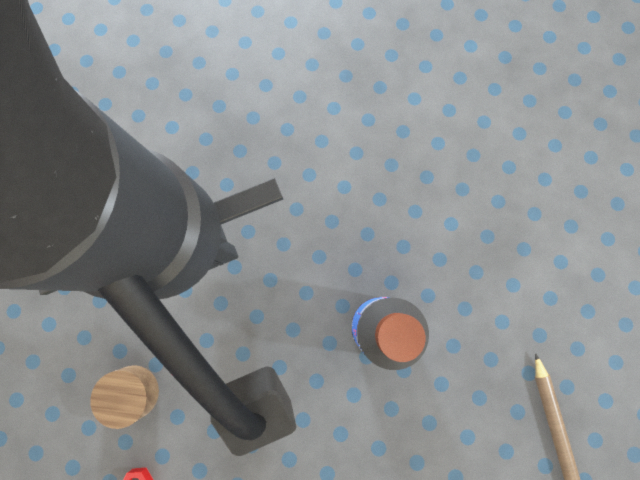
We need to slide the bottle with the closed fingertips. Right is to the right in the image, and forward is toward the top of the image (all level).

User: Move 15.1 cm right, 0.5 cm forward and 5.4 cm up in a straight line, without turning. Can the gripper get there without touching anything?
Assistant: Yes
